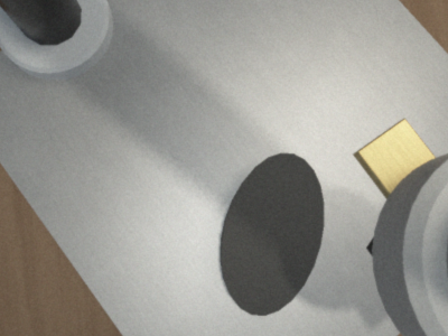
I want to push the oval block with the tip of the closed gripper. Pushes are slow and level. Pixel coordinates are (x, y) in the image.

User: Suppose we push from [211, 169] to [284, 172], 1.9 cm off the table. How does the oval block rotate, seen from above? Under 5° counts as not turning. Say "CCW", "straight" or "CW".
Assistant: CW
